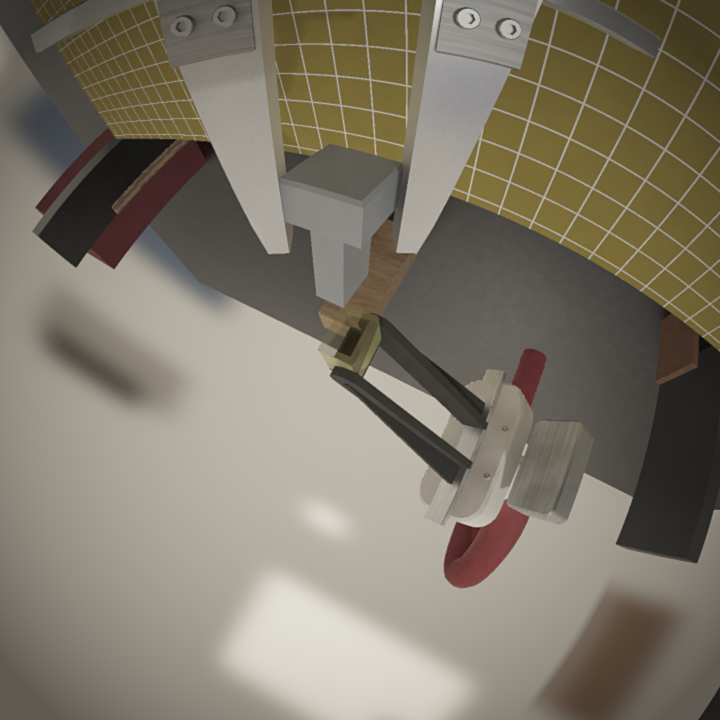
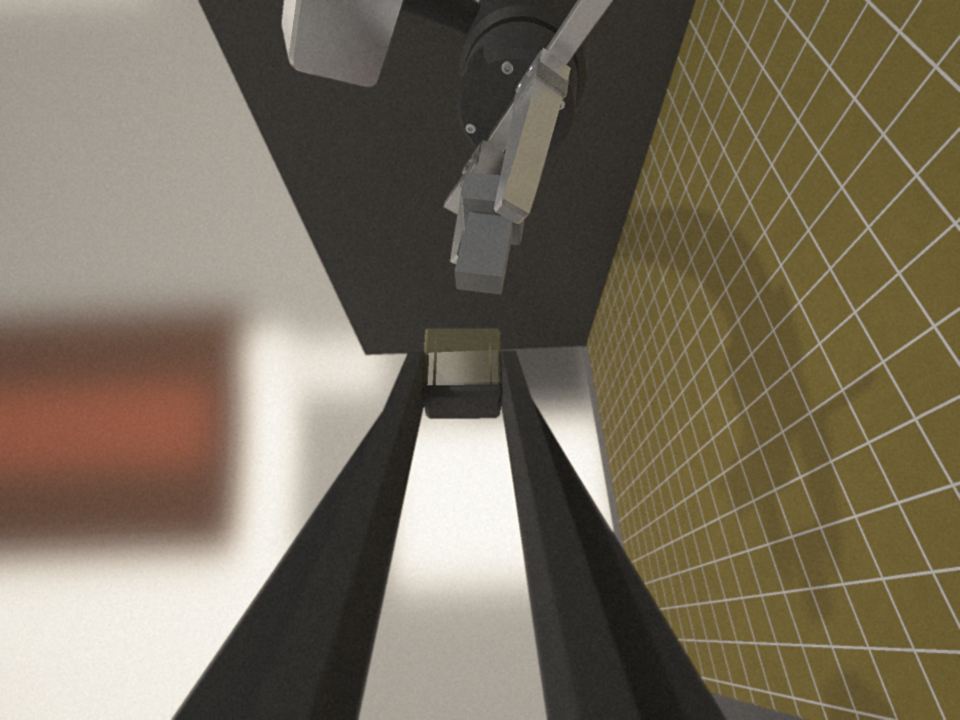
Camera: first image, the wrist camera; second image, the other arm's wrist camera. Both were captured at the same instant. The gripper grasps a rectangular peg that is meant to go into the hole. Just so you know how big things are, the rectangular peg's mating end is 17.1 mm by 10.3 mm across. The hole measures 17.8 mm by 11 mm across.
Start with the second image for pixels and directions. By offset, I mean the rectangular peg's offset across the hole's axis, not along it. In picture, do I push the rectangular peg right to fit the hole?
No

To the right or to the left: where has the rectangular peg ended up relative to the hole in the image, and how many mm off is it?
To the right, 5.5 mm

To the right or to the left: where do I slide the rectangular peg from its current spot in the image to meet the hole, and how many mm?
To the left, 5.5 mm

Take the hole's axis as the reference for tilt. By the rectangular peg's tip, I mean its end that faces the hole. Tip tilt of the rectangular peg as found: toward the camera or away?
As found, the tip is tilted 5° away from the camera.

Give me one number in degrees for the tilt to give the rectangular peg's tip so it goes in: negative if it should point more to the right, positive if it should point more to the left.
-10°
